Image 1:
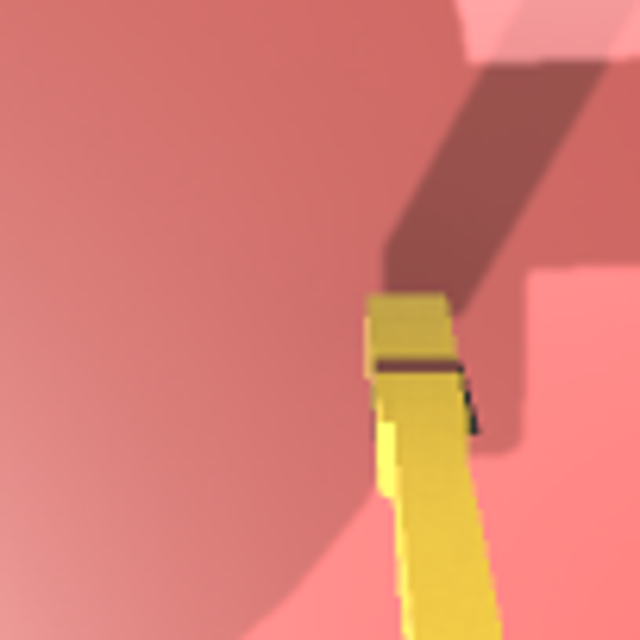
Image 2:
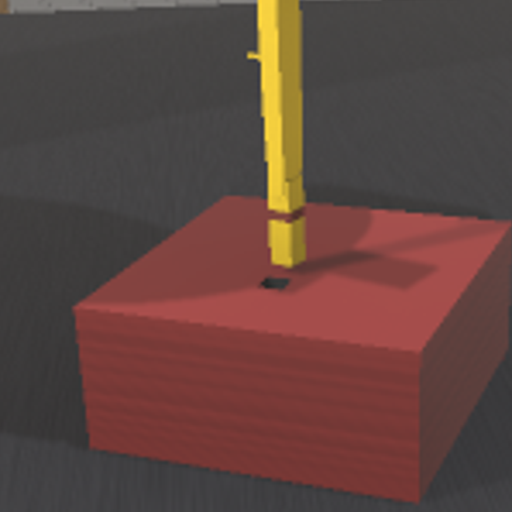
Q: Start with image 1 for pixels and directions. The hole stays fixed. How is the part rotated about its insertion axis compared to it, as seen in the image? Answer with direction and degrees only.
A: clockwise 13 degrees
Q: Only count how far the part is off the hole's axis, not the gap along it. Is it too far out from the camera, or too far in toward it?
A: Too far in toward the camera, 6.1 mm.
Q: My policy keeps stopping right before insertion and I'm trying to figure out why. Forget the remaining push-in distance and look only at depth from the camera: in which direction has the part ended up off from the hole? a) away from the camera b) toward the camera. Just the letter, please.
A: b
